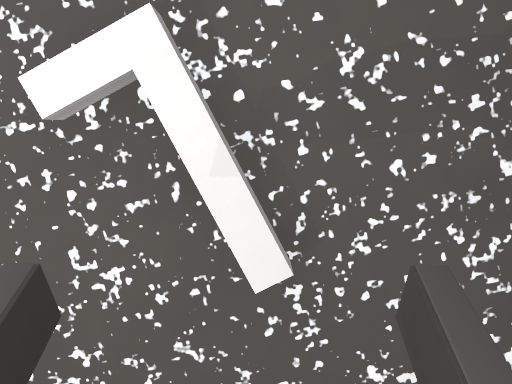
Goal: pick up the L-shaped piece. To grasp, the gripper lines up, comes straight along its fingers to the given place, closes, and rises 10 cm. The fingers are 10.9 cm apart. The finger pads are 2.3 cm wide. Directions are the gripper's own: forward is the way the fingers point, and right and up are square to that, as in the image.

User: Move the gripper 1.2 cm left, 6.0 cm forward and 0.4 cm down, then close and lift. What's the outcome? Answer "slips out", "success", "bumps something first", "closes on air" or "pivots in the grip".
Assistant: closes on air
